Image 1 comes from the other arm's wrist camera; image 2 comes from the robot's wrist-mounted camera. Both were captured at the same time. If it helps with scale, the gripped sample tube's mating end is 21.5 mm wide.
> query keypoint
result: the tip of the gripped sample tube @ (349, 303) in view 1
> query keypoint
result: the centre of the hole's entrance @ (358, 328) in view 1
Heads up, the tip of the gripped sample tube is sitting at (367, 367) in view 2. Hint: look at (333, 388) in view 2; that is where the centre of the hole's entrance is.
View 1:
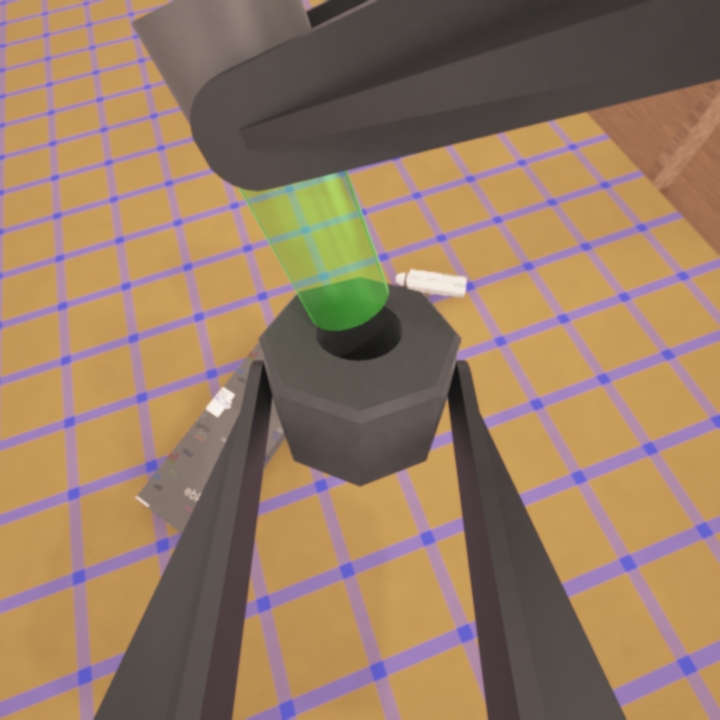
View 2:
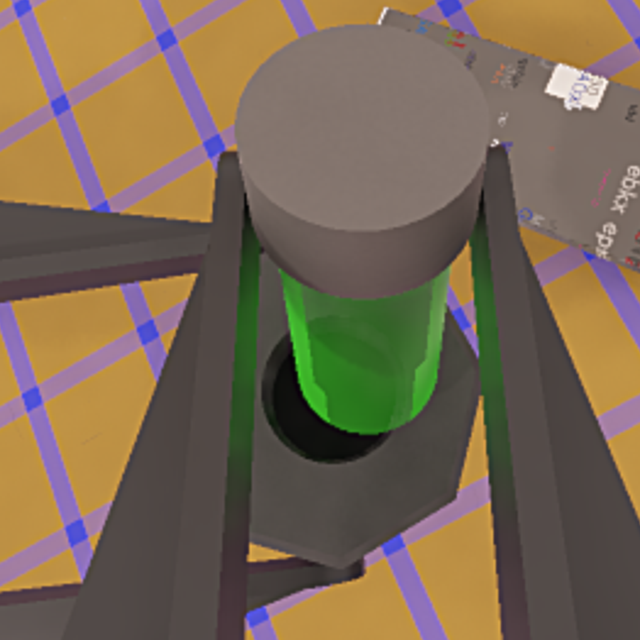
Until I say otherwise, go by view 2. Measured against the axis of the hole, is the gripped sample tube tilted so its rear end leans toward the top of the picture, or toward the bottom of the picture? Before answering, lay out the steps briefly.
Tip at (367, 367)
50 mm back along its center line: (364, 197)
If it were straight, that would be at (381, 335)
The difference has a component of 142.2 px toward the top of the picture
At about 9.04 px/mm, that's 142.2 / 9.04 = 15.7 mm
Its rear end leans asin(15.7 / 50) = 18° that way, so its tip points toward the bottom of the picture
Answer: up
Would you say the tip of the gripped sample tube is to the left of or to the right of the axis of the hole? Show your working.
Tip at (367, 367), hole at (333, 388)
Gap along the axis ≈ 3.7 mm
Pushed straight in, it lands at (367, 368)
Its miss has a component of 33.2 px to the right
Scale that way ≈ 6.36 px/mm
Offset = 33.2 / 6.36 = 5.2 mm
Answer: right
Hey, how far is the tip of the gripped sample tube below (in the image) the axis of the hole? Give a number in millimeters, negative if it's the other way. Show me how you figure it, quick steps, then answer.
Tip at (367, 367), hole at (333, 388)
Gap along the axis ≈ 3.7 mm
Pushed straight in, it lands at (367, 368)
Its miss has a component of 19.3 px toward the top of the picture
Scale that way ≈ 6.51 px/mm
Offset = 19.3 / 6.51 = 3.0 mm
Answer: -3.0
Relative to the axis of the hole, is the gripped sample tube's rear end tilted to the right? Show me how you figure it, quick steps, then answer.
Tip at (367, 367)
50 mm back along its center line: (364, 197)
If it were straight, that would be at (381, 335)
The difference has a component of 17.0 px to the left
At about 9.11 px/mm, that's 17.0 / 9.11 = 1.9 mm
Its rear end leans asin(1.9 / 50) = 2° that way, so its tip points to the right
Answer: no
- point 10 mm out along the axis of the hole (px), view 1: (358, 297)
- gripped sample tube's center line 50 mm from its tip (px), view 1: (255, 93)
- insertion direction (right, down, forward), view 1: [0.00, 0.68, 0.73]
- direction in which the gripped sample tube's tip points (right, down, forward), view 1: [0.32, 0.65, 0.69]
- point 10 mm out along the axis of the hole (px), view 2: (333, 385)
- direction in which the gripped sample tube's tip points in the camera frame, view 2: [0.00, 0.56, 0.83]
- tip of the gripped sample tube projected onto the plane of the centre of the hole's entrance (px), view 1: (350, 314)
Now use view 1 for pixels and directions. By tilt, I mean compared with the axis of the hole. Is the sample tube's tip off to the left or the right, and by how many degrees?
The right, 18°
